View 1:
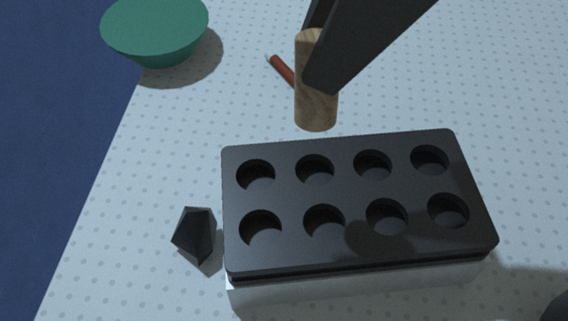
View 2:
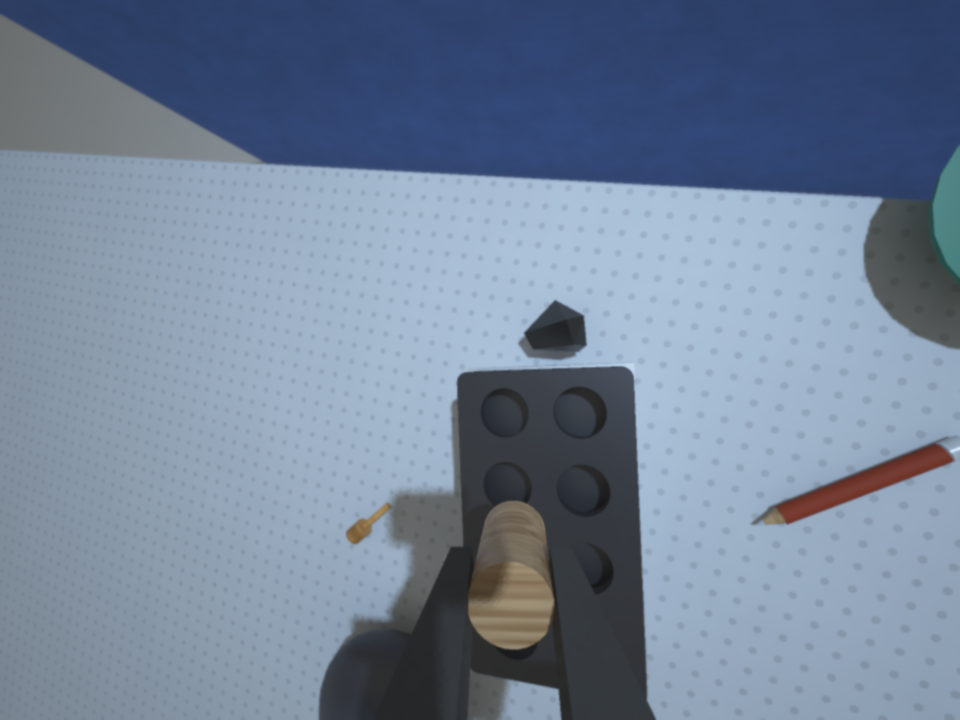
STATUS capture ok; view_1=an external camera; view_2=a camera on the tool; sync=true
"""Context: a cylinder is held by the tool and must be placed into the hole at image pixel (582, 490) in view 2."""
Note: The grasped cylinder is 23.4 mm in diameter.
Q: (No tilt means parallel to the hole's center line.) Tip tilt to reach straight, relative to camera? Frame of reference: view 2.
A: 4° toward the camera.

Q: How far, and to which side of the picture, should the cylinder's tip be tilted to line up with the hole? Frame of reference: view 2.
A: 11° to the right

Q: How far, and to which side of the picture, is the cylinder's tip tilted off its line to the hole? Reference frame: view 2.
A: 11° to the left

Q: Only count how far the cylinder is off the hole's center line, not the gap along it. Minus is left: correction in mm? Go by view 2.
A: 21.6 mm

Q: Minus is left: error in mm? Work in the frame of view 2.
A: -21.6 mm
